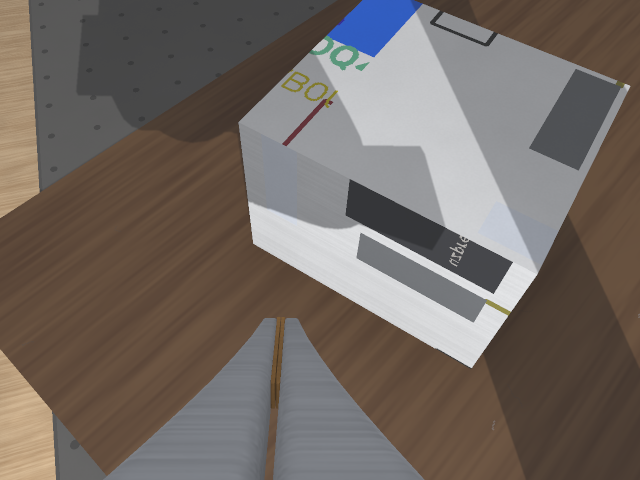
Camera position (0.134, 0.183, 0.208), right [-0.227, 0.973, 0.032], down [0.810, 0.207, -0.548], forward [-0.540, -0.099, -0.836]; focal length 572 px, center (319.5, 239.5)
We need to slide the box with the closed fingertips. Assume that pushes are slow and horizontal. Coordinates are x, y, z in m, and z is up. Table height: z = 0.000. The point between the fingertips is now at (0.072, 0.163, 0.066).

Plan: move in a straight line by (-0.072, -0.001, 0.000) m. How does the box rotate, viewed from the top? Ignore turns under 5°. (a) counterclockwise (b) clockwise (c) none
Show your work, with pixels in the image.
The push goes from (281, 327) to (335, 136).
In the image, it goes mostly up.
The center of mass is at (422, 172). Projected to the push's height, it's at (438, 117).
The push's line passes left of the center of mass.
Pushing up, left of the center of mass, turns it clockwise.
Answer: b
